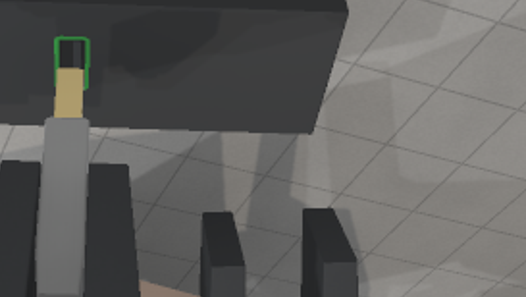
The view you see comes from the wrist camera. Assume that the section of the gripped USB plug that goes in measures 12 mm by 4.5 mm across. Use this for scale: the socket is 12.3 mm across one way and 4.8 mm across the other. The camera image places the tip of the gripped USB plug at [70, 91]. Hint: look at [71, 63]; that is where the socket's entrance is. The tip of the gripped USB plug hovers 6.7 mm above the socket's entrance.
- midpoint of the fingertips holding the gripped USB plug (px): [64, 213]
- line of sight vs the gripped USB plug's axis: 48.1°
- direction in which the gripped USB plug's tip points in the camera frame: [0.01, -0.72, 0.69]
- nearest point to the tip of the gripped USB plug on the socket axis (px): [70, 91]
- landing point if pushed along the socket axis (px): [72, 63]
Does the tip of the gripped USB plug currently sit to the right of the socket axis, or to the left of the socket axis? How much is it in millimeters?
0 mm
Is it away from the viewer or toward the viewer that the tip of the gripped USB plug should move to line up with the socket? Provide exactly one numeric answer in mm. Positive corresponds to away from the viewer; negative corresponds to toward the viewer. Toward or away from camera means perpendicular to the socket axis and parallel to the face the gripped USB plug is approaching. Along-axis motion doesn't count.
0
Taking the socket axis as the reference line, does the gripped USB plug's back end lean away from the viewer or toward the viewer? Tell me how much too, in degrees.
away, 0.5°
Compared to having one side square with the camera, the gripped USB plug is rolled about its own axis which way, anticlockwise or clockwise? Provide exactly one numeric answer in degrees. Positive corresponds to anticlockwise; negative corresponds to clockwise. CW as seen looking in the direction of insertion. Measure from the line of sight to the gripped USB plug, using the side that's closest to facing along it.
1.9
